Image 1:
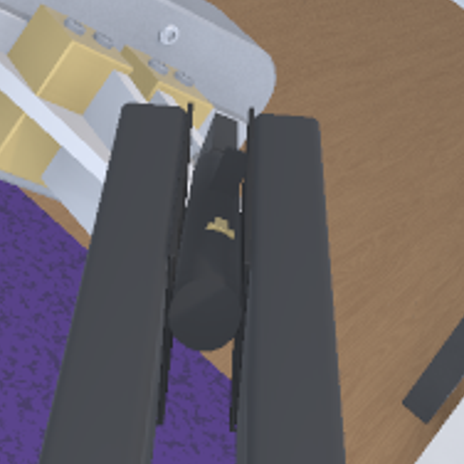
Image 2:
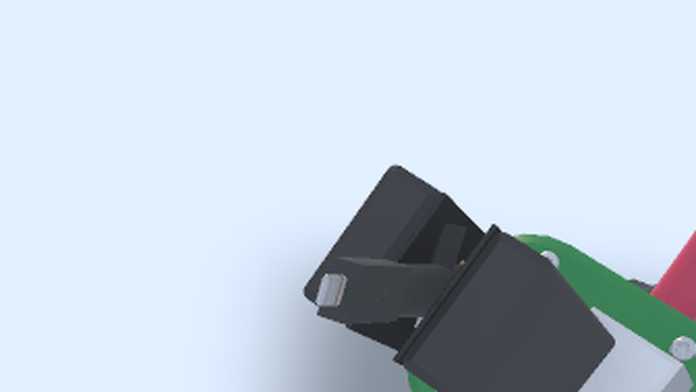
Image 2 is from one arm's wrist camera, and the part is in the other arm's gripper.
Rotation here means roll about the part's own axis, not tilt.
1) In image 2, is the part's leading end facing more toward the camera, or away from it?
toward
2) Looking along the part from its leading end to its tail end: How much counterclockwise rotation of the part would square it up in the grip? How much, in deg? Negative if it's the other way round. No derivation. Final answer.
-17
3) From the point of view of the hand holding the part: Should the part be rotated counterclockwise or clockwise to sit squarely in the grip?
counterclockwise
